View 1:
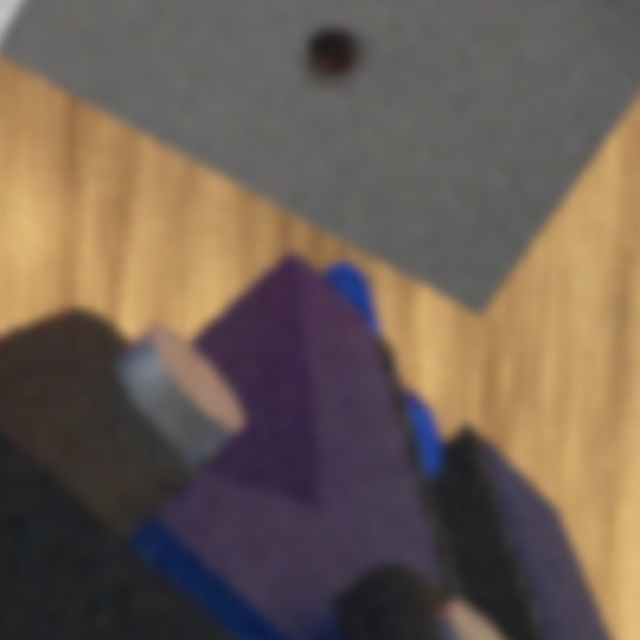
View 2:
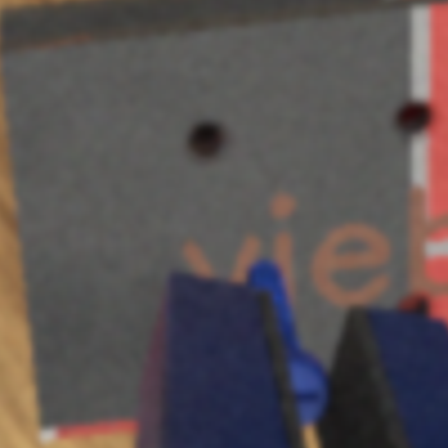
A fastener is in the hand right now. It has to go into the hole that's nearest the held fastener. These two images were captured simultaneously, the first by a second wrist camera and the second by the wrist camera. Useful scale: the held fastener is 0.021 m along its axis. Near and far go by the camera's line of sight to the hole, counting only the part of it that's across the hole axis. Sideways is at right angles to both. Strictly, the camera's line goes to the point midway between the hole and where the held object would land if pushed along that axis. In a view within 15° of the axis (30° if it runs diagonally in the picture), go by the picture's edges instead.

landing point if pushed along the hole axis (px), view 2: (211, 135)
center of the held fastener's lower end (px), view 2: (263, 276)
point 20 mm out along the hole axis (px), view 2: (232, 212)

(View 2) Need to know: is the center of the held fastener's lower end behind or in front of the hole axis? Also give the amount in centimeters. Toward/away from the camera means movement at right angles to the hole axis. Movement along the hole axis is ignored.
in front, 0.04 cm
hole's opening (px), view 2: (206, 142)
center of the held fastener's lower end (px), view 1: (341, 285)

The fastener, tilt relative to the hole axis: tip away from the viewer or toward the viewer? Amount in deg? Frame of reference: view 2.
Unclear from this view: probably between 26 degrees toward and 34 degrees away. I'd look again from closer, or from another side.
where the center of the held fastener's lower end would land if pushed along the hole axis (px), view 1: (320, 60)
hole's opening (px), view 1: (331, 56)
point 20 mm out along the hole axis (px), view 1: (343, 168)
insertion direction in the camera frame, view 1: [0.09, -0.53, 0.84]

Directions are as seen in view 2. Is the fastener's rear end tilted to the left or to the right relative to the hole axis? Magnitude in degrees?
Hard to tell from this view: probably between 37 degrees left and 22 degrees right. I'd look again from closer, or from another side.

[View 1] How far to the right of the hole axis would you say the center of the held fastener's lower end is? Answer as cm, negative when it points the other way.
-0.08

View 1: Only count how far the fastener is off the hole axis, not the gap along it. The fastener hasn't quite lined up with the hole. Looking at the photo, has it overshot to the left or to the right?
It has overshot to the left.

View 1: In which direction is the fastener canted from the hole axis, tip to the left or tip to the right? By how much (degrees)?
Can't tell exactly from this view: somewhere between 44 degrees left and 14 degrees right. I'd look again from closer, or from another side.
